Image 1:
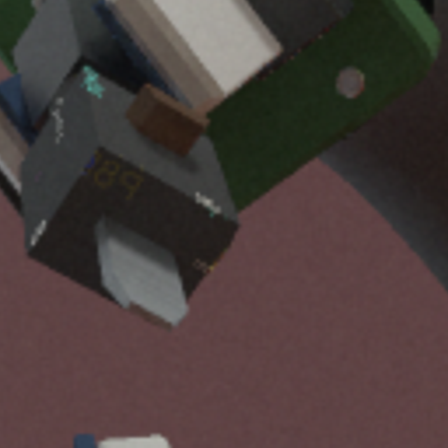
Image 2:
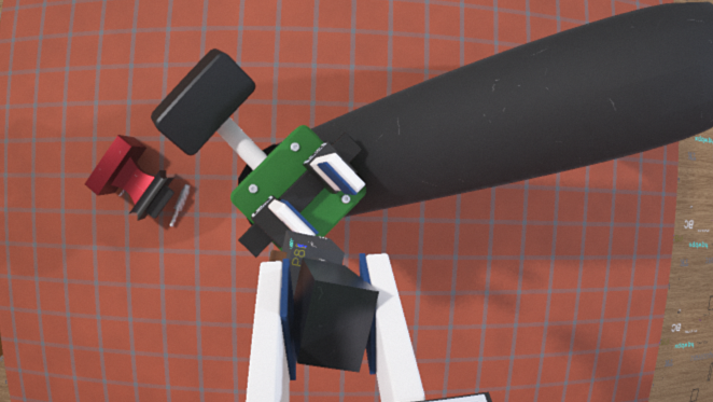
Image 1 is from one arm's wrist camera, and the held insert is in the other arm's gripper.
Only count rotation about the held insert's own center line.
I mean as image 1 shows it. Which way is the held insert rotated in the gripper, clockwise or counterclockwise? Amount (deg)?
counterclockwise, 17 degrees
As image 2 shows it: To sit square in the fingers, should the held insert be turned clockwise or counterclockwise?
counterclockwise
